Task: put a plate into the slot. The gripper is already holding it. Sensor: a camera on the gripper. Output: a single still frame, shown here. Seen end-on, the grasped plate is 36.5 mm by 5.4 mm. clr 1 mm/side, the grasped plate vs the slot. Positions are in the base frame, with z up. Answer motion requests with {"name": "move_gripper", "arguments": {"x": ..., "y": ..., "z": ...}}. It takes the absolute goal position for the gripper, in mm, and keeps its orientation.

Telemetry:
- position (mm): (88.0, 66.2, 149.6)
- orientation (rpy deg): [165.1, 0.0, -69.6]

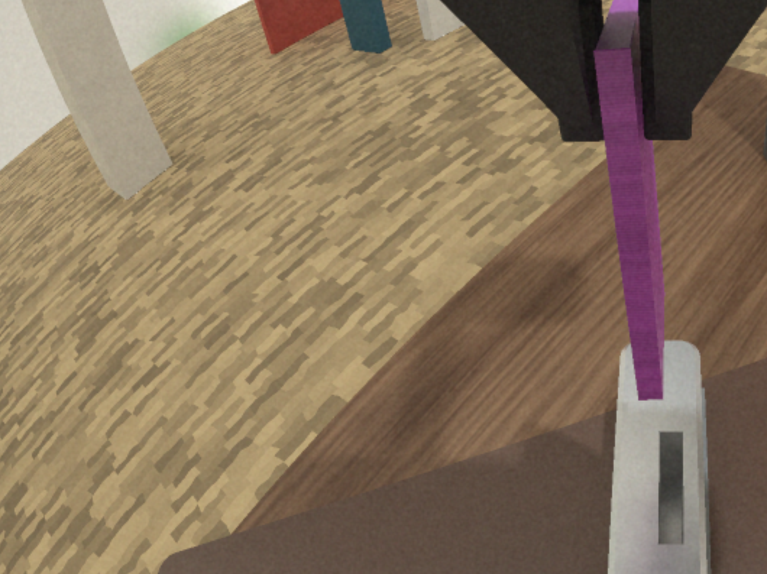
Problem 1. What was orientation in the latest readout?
[165.1, 0.0, -69.6]

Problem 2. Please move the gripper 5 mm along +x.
{"name": "move_gripper", "arguments": {"x": 93.0, "y": 66.2, "z": 149.6}}

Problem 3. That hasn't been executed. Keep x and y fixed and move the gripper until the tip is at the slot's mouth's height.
{"name": "move_gripper", "arguments": {"x": 88.0, "y": 66.2, "z": 95.1}}
